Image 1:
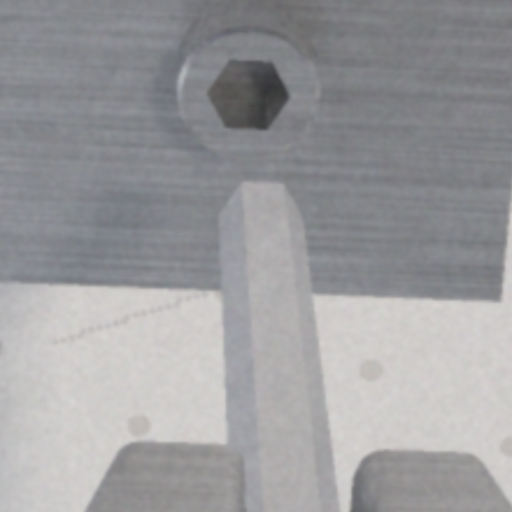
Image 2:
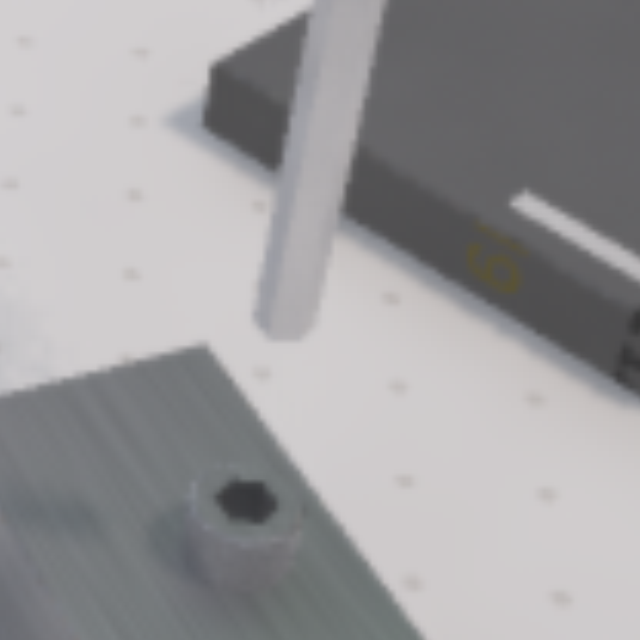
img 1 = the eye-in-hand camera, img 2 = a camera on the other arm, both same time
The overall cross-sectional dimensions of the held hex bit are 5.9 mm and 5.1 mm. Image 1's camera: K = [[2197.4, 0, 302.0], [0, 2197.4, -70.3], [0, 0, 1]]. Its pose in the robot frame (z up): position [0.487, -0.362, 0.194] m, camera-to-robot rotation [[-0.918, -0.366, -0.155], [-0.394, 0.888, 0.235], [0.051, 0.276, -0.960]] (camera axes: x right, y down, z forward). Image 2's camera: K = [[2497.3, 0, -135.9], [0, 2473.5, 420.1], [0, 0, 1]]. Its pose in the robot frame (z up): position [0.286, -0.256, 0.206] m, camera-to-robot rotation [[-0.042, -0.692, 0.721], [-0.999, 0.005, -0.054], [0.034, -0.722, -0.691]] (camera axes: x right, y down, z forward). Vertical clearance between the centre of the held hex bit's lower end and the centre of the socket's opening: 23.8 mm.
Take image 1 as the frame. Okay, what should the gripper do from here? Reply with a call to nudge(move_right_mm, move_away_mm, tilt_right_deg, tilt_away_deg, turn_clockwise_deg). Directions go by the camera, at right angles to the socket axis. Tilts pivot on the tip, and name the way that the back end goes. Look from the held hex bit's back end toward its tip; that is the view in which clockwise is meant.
nudge(-0.2, 0.0, 0, 0, 0)
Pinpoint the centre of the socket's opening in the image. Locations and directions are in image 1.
(248, 95)
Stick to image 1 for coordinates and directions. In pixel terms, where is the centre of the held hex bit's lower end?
(260, 214)
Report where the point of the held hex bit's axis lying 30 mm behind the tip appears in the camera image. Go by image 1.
(278, 426)
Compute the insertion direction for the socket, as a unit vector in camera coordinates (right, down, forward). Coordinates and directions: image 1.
[-0.05, -0.28, 0.96]
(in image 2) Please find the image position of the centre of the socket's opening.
(246, 501)
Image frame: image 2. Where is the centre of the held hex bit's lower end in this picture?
(283, 325)
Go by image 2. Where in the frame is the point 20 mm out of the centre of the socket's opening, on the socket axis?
(276, 354)
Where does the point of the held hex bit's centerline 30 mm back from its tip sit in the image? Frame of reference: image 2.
(336, 64)
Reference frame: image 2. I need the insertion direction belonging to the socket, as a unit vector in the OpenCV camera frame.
[-0.03, 0.72, 0.69]
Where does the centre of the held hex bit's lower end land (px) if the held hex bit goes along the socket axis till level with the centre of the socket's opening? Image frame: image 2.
(247, 502)
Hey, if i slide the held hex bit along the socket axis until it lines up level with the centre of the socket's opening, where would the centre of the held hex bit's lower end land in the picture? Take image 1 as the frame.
(250, 95)
